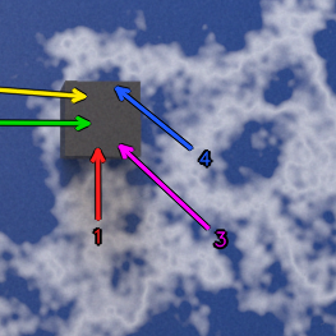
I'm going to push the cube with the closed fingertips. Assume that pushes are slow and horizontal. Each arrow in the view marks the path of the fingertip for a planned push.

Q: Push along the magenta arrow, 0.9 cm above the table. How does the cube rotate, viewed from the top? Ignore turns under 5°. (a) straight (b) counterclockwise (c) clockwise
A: a
